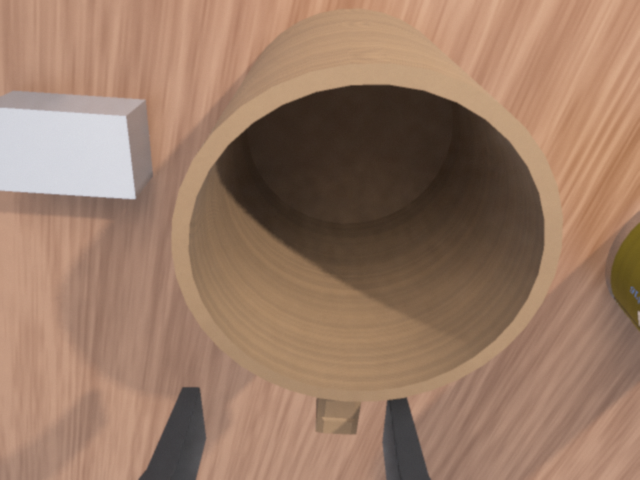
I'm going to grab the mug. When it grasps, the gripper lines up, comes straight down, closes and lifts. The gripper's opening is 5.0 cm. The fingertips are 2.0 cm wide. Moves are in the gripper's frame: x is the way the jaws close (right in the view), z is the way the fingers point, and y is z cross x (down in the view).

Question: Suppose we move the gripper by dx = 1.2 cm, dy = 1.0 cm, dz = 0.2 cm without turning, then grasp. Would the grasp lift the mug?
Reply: No.
